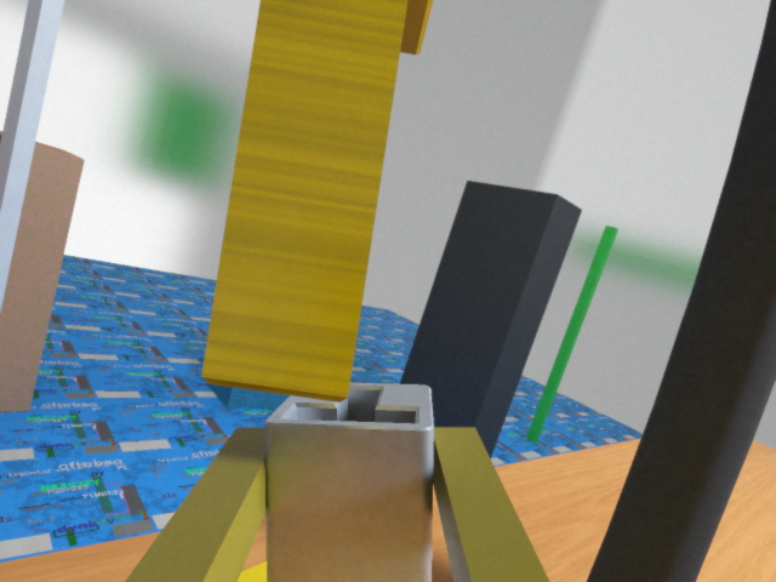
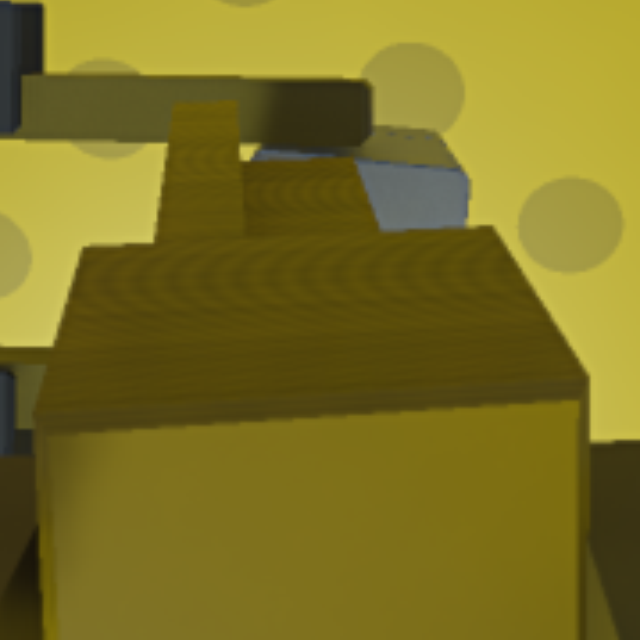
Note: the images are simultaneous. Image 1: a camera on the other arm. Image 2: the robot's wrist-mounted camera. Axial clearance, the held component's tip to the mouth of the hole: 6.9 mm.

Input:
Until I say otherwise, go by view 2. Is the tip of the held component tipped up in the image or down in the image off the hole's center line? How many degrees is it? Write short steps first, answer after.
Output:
Tip at (265, 183)
50 mm back along its center line: (282, 317)
If it were straight, that would be at (236, 247)
The difference has a component of 71.6 px down in the image
At about 9.9 px/mm, that's 71.6 / 9.9 = 7.2 mm
Its tail end leans asin(7.2 / 50) = 8° that way, so its tip points up in the image
Answer: up, 8°

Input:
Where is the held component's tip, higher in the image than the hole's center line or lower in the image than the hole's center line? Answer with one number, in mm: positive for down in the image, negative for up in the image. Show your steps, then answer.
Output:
Tip at (265, 183), hole at (350, 270)
Gap along the axis ≈ 6.9 mm
Pushed straight in, it lands at (268, 176)
Its miss has a component of 94.3 px up in the image
Scale that way ≈ 7.07 px/mm
Offset = 94.3 / 7.07 = 13.3 mm
Answer: -13.3

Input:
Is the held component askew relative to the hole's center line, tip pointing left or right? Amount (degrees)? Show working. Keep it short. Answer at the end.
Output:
Tip at (265, 183)
50 mm back along its center line: (282, 317)
If it were straight, that would be at (236, 247)
The difference has a component of 45.5 px right
At about 9.92 px/mm, that's 45.5 / 9.92 = 4.6 mm
Its tail end leans asin(4.6 / 50) = 5° that way, so its tip points left
Answer: left, 5°

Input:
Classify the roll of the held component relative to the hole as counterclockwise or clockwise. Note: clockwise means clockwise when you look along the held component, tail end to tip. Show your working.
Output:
Across its tip, its midline runs from (185, 186) to (344, 179)
Matched to the hole, that would run from (186, 177) to (343, 189)
So it's rolled about 7° counterclockwise
Answer: counterclockwise

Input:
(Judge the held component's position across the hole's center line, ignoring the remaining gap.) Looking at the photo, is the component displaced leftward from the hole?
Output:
Yes

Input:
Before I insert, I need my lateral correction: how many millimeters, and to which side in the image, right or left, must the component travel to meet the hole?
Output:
11.6 mm, right

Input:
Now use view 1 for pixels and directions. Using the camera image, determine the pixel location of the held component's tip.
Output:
(285, 382)

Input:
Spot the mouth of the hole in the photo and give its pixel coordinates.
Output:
(357, 401)

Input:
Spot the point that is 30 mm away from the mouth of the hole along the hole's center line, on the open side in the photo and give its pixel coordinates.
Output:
(358, 260)

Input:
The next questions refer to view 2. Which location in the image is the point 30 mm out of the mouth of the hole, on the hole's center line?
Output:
(350, 318)

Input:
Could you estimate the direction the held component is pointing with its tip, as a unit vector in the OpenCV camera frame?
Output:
[-0.12, -0.14, 0.98]

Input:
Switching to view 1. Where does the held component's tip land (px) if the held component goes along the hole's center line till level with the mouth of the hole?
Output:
(285, 418)

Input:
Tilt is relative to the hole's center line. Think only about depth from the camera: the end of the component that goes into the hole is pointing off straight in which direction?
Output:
Toward the camera
